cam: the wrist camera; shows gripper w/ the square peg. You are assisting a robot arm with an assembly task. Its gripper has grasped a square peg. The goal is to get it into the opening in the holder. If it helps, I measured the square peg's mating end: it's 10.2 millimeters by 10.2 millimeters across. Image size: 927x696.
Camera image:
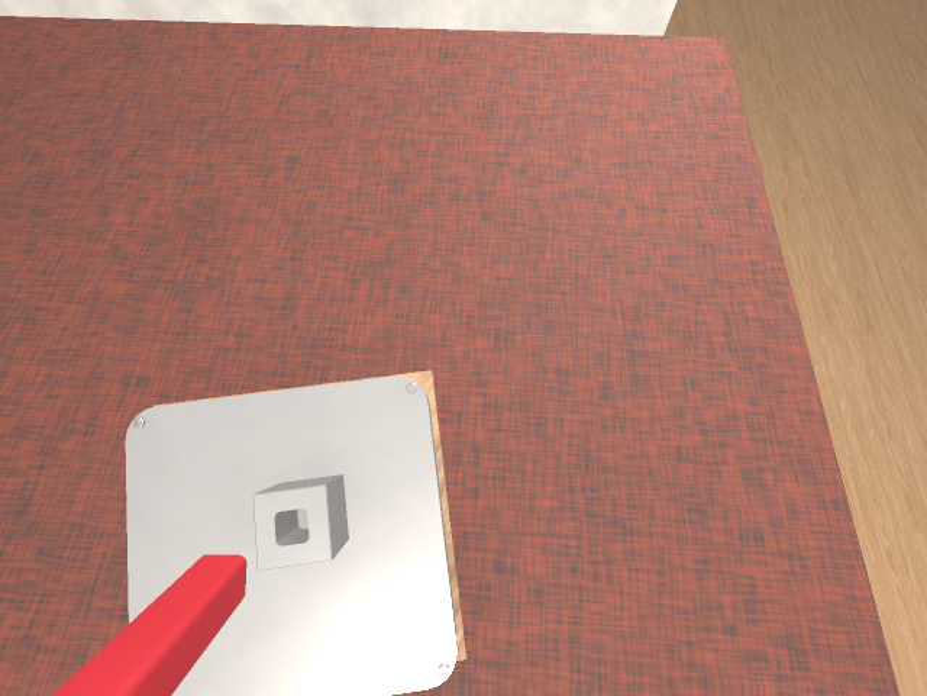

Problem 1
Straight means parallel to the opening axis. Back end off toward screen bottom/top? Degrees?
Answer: Toward screen bottom, 9.2°
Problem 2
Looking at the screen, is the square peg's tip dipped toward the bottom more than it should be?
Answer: No
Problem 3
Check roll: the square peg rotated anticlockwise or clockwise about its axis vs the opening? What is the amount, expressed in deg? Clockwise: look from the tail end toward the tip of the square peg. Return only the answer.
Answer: Clockwise, 9.7°
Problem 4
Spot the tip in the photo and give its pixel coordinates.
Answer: (222, 577)
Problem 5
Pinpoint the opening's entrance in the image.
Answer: (291, 527)
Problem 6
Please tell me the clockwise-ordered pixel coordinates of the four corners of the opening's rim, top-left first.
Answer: (274, 512), (307, 507), (309, 542), (276, 547)
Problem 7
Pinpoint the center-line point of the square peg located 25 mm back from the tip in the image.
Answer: (150, 658)
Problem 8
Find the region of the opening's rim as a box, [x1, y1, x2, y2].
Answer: [274, 507, 309, 547]
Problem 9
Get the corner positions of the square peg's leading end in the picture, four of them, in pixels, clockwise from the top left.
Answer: (199, 554), (247, 555), (245, 601), (197, 600)
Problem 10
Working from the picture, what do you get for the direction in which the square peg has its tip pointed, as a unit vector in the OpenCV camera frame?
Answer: [-0.05, -0.01, 1.00]
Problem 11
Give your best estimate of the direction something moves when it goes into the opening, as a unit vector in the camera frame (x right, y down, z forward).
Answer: [-0.02, 0.15, 0.99]
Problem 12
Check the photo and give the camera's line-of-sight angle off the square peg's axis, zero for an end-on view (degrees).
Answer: 34.6°
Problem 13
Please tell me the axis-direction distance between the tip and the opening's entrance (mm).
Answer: 44.6 mm
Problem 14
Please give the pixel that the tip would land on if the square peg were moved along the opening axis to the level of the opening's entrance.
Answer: (291, 527)
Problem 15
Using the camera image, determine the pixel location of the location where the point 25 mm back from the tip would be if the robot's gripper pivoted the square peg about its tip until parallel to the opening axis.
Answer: (147, 632)
